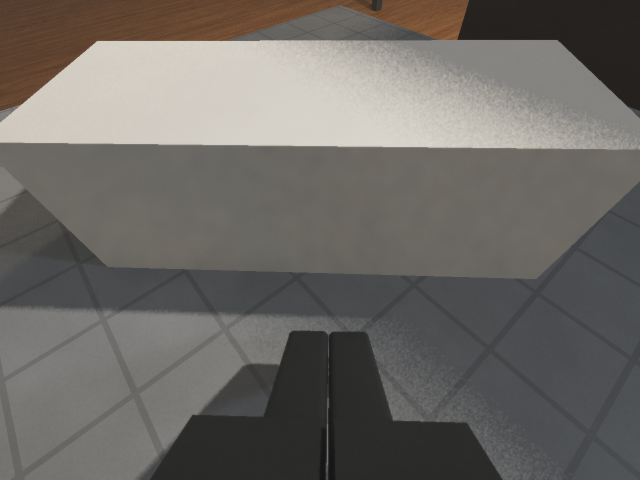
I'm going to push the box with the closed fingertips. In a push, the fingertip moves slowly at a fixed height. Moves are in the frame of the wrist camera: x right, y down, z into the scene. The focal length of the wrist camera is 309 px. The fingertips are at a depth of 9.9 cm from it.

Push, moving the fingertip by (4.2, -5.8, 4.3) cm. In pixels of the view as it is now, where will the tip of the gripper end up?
(417, 190)

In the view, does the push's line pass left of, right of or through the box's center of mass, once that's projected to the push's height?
Right of it

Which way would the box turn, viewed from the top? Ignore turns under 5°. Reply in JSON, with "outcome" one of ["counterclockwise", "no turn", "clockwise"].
{"outcome": "counterclockwise"}

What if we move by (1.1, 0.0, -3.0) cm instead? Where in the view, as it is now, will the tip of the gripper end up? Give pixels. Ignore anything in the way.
(382, 397)

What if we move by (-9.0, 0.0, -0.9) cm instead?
(19, 360)
